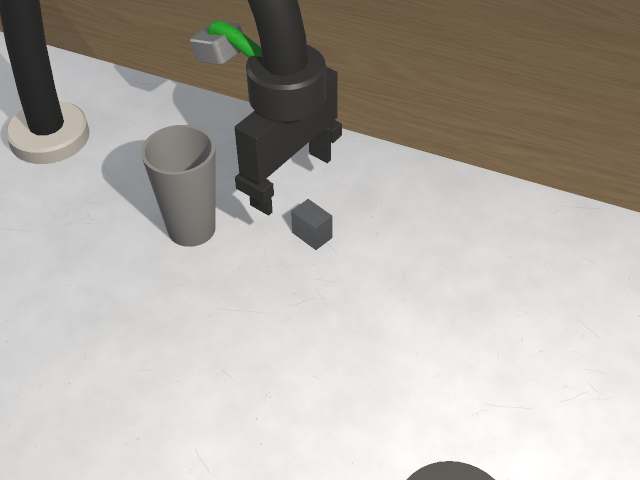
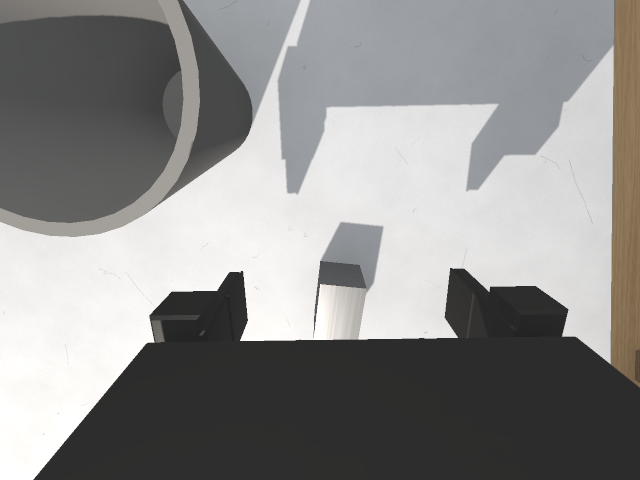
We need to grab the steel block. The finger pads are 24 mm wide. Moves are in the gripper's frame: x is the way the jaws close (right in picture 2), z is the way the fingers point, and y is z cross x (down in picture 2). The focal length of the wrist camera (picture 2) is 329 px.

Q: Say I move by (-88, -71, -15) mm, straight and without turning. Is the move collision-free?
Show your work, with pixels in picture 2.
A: Path of the gripper's tip: (346, 294) to (79, 123)
Height above the table: 59 mm to 73 mm
After 48 mm, a finger hits the cup at (27, 224).
Answer: No

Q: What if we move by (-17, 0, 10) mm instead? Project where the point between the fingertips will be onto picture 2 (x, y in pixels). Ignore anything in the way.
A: (307, 285)

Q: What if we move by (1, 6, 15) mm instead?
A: (345, 290)
